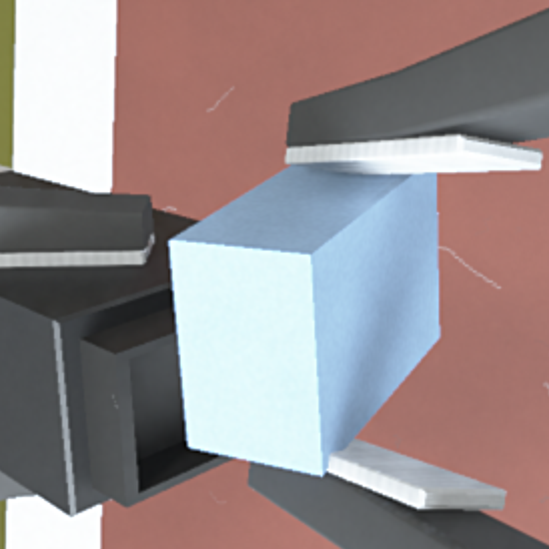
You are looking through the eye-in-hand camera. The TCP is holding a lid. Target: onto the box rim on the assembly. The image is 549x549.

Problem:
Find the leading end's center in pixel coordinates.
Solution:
(255, 286)

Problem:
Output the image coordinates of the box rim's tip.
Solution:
(223, 390)

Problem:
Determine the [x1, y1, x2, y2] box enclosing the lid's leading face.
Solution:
[167, 149, 323, 446]

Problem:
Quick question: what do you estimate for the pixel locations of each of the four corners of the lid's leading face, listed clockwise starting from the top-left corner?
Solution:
(167, 239), (314, 149), (323, 321), (187, 446)

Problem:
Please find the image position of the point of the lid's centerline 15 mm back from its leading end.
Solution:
(359, 299)

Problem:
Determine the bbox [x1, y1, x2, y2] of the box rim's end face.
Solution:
[114, 283, 315, 508]

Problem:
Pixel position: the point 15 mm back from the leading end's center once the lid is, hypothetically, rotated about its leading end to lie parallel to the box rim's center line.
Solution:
(338, 312)

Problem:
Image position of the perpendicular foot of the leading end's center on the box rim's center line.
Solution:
(265, 409)

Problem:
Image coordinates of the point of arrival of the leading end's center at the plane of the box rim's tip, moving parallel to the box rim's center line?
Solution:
(212, 272)

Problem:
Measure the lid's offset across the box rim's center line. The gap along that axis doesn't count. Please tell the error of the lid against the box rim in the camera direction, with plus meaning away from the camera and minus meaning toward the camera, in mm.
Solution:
-11 mm

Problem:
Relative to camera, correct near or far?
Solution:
Far

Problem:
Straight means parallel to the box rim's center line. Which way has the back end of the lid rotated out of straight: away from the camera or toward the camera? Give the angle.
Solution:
Away from the camera, 16°

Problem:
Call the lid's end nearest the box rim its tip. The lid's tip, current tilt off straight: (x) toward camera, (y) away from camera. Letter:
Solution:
x

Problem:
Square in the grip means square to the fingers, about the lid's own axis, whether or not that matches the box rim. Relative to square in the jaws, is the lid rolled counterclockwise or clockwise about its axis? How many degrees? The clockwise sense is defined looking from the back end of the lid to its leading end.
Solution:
Counterclockwise, 22°

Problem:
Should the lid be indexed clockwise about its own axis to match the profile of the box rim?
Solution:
Yes

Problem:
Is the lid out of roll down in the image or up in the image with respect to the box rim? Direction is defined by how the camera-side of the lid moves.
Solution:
Down
